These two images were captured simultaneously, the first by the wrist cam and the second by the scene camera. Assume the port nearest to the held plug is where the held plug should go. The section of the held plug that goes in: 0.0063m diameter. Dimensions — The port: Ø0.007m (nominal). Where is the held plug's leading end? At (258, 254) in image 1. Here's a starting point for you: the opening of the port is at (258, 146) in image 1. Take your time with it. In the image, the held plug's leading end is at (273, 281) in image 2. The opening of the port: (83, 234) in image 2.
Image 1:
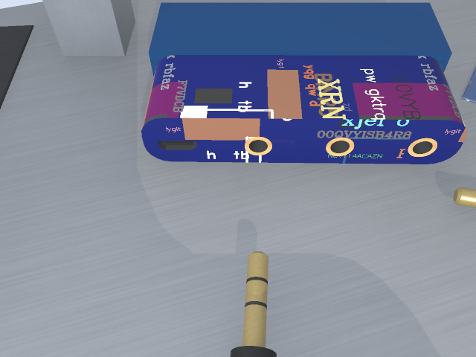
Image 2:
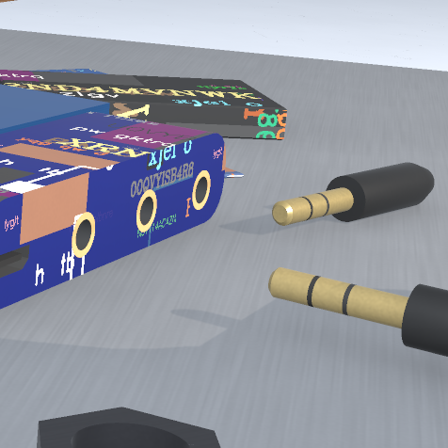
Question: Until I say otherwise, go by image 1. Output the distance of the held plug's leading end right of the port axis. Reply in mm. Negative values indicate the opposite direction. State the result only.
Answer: 0

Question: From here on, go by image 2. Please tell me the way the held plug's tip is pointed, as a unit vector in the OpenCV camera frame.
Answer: [-0.81, -0.19, 0.55]

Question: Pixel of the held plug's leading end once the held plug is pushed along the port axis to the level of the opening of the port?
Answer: (83, 238)

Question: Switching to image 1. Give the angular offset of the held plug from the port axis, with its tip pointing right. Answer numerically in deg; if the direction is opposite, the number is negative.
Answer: 2

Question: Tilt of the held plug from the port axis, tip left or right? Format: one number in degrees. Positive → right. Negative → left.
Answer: 2

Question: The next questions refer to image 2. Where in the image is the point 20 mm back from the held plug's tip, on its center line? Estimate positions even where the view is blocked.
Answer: (365, 303)

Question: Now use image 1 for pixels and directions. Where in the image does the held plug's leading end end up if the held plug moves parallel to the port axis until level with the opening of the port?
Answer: (258, 147)

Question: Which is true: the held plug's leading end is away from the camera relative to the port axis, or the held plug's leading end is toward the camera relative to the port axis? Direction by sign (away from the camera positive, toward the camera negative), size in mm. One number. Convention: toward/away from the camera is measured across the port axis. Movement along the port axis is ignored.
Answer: 1

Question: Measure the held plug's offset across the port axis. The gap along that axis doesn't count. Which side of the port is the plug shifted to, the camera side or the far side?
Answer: The far side, 1 mm.

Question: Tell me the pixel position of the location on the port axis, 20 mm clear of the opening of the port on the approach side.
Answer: (258, 189)

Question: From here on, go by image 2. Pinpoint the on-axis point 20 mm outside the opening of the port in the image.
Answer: (164, 252)

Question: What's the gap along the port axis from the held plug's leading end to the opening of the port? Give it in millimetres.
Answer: 45 mm

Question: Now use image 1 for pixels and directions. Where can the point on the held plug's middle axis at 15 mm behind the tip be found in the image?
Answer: (256, 300)

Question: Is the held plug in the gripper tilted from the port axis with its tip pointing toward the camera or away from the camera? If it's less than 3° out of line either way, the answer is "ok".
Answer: ok

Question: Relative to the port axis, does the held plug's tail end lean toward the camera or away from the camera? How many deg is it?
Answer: 0°

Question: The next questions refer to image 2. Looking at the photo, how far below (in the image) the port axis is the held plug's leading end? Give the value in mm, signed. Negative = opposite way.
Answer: 1
